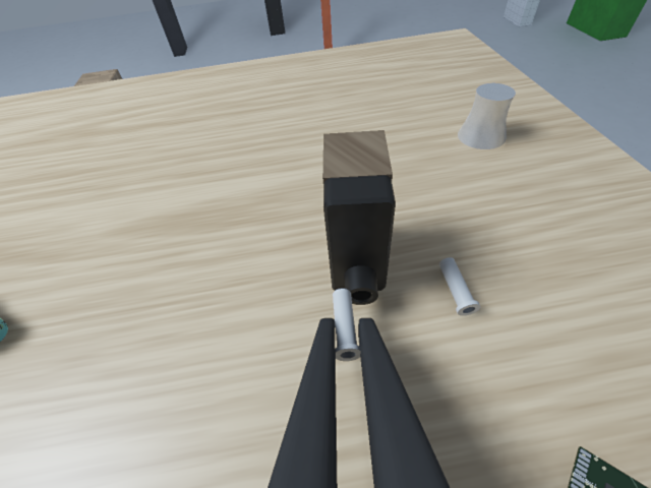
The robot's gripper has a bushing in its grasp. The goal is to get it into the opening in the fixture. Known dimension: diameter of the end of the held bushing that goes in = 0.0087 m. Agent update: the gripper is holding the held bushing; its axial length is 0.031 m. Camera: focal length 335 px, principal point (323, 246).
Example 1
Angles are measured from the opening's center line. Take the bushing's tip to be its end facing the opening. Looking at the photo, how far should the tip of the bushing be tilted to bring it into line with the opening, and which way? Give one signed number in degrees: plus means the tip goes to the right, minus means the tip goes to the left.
4°

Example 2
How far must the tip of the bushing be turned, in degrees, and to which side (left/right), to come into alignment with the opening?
4 degrees, right

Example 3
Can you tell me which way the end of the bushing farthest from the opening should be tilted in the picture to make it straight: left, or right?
Left

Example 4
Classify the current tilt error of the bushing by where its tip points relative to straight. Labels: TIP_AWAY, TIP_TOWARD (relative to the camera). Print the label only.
TIP_AWAY

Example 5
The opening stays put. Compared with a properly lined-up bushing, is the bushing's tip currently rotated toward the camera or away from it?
The tip is rotated 4° away from the camera.

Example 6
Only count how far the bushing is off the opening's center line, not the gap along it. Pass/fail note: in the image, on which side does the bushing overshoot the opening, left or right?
Left

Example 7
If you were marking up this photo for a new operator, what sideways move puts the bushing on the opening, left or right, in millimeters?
Right, 9.6 mm

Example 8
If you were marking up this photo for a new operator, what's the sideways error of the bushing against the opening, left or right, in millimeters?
Left, 9.6 mm

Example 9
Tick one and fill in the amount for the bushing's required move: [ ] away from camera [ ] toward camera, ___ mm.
Away from camera, 4.0 mm
